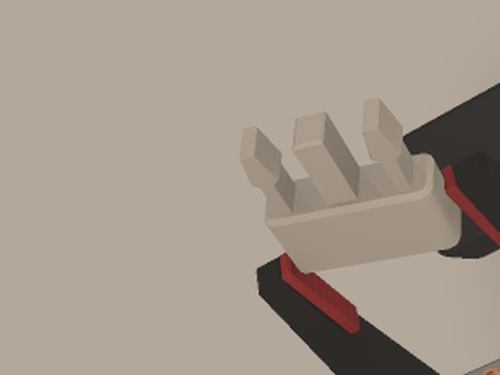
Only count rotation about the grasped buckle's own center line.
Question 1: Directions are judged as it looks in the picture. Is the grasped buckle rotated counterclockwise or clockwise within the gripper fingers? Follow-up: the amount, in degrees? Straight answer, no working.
clockwise, 12°
